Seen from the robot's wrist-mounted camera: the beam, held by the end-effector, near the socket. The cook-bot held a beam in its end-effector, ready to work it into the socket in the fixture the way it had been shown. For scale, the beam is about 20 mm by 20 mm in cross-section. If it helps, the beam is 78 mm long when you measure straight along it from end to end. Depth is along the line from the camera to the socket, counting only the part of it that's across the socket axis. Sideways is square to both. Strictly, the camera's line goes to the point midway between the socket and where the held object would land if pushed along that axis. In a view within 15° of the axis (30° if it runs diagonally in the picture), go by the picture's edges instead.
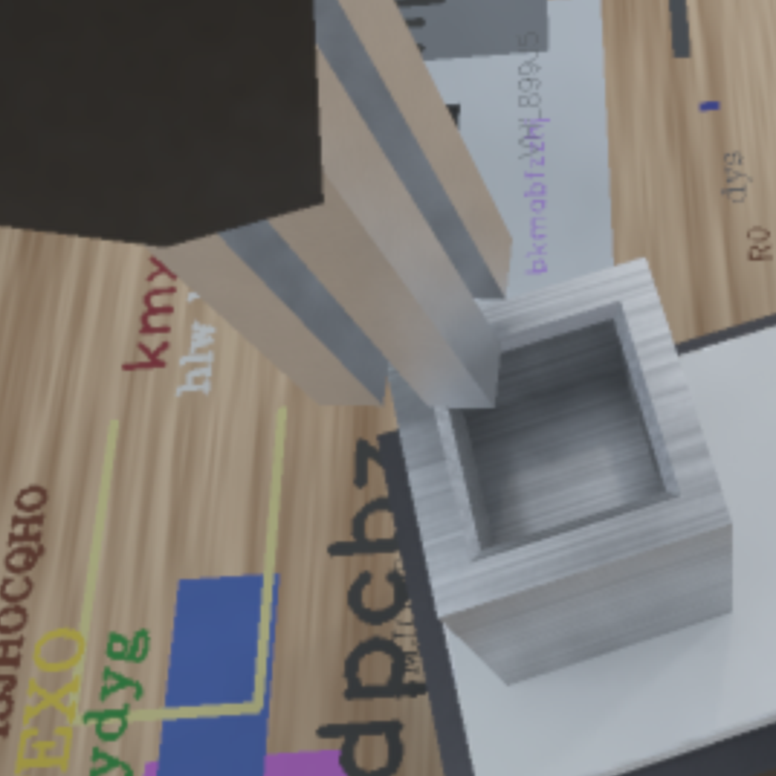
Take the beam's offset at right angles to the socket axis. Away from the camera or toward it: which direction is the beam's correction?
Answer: Toward the camera.
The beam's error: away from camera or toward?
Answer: Away from the camera.
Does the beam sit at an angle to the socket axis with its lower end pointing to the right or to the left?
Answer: Right
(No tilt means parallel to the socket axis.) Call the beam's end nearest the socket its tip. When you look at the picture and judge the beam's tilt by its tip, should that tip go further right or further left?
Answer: The tip should go further left.
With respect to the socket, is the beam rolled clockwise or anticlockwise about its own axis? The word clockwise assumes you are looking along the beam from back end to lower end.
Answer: Clockwise
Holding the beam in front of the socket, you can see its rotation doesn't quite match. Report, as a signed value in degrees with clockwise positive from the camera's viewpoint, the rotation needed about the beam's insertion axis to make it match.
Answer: -20 degrees
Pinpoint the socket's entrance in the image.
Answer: [548, 425]
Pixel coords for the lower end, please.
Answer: [417, 320]
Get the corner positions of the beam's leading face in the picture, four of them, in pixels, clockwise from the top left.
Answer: [346, 238], [512, 238], [494, 408], [318, 404]
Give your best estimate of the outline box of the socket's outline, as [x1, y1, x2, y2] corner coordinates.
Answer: [437, 314, 665, 547]
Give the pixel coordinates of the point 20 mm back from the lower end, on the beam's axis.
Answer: [367, 252]
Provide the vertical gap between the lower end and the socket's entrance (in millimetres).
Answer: 10 mm
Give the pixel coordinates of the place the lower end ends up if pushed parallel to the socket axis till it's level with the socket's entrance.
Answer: [434, 351]
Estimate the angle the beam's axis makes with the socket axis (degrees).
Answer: 4°
